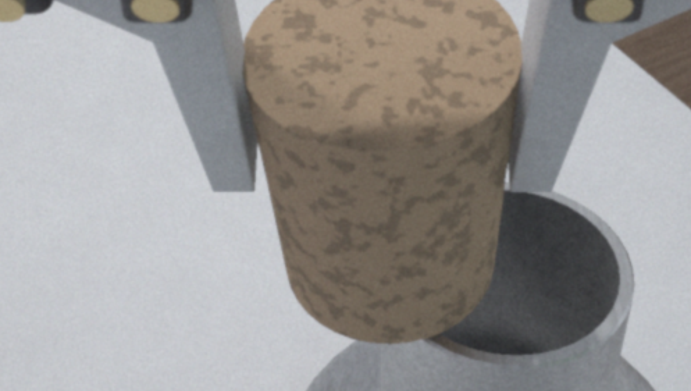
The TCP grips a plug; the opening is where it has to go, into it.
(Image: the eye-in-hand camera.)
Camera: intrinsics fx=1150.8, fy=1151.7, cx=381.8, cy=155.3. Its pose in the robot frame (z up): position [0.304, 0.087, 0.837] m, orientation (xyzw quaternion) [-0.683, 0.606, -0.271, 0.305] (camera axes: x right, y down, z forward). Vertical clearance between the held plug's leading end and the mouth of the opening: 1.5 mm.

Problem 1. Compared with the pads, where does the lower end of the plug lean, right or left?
right
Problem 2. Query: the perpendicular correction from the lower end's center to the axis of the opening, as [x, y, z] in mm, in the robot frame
[1.6, -17.4, 0.0]
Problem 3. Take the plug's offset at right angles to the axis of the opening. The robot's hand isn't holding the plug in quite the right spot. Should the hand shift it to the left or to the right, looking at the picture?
It should shift it to the right.
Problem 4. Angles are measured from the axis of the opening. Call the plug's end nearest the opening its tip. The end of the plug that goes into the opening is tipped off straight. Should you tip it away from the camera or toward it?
toward
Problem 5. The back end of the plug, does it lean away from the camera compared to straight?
No
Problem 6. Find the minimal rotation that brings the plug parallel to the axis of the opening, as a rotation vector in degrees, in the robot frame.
[1, 5, 0]
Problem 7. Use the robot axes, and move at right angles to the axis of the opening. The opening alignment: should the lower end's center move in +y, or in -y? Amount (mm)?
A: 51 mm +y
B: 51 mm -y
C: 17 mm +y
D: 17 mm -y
D
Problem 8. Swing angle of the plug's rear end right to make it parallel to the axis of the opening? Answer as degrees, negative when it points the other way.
1
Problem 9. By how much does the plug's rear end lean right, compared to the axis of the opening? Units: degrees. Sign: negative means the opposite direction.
-1
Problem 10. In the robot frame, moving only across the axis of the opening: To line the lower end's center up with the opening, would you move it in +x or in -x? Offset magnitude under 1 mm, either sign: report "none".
+x
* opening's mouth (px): [507, 266]
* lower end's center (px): [389, 256]
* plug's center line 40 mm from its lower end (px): [381, 53]
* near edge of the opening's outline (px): [506, 354]
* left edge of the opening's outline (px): [396, 259]
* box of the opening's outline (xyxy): [396, 190, 620, 354]
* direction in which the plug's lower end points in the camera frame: [0.03, 0.69, 0.73]
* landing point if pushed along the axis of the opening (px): [389, 263]
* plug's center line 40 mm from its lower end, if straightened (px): [391, 36]
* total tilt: 5°
